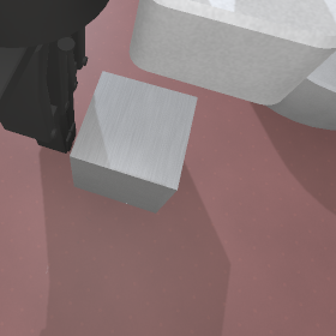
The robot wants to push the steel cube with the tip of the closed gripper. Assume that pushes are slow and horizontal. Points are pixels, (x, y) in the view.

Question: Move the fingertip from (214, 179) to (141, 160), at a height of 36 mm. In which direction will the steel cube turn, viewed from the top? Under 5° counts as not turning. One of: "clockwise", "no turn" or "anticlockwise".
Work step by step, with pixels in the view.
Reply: In the view, it goes mostly left.
The center of mass is at (130, 145). Projected to the push's height, it's at (132, 137).
The push's line passes below the center of mass.
Pushing left, below the center of mass, turns it clockwise.
Answer: clockwise
